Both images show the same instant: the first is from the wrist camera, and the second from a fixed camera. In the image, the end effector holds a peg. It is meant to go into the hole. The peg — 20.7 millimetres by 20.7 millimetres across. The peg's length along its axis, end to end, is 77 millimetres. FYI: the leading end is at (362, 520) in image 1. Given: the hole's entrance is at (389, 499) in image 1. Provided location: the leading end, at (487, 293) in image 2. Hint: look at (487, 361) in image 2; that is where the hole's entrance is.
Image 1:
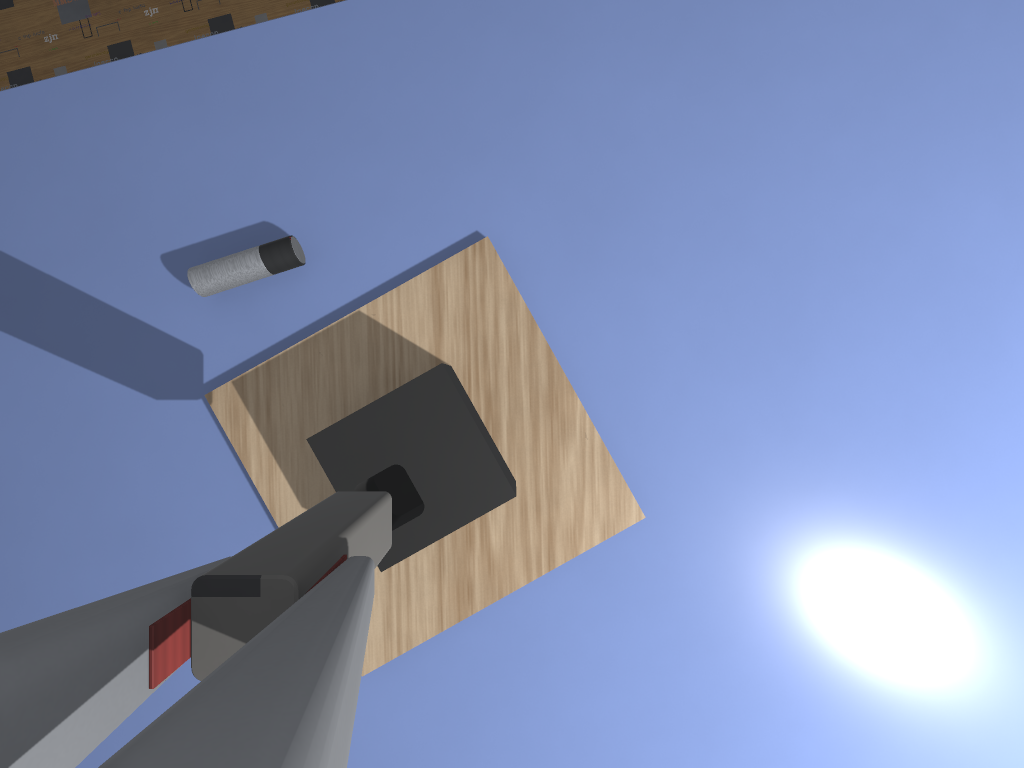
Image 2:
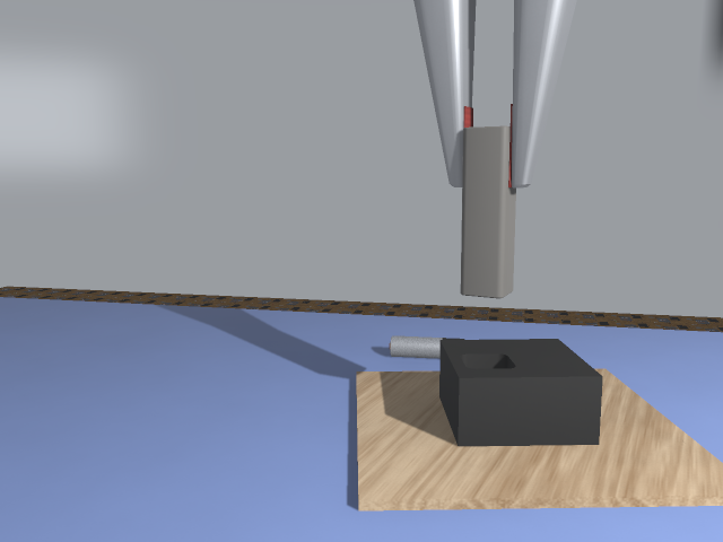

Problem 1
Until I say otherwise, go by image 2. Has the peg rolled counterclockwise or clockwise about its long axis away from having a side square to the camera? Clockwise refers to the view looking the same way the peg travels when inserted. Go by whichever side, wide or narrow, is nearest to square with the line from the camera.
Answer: Clockwise

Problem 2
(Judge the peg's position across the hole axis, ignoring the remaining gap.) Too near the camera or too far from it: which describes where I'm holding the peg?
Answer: Too far from it.

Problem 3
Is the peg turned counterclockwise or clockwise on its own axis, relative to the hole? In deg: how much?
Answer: Clockwise, 29 degrees

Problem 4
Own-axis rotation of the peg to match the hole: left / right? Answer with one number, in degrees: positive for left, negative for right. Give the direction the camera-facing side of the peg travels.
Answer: -29

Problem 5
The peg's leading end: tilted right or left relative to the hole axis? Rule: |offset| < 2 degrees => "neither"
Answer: neither
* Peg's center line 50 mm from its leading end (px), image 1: (301, 576)
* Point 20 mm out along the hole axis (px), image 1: (375, 512)
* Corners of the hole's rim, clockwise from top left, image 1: (350, 488), (400, 460), (428, 510), (378, 538)
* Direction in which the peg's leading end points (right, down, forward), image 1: [0.00, 0.00, 1.00]
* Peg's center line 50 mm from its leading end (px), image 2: (489, 186)
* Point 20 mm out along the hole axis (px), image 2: (488, 320)
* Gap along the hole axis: 33 mm
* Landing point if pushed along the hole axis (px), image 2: (485, 360)
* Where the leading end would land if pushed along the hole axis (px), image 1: (386, 498)
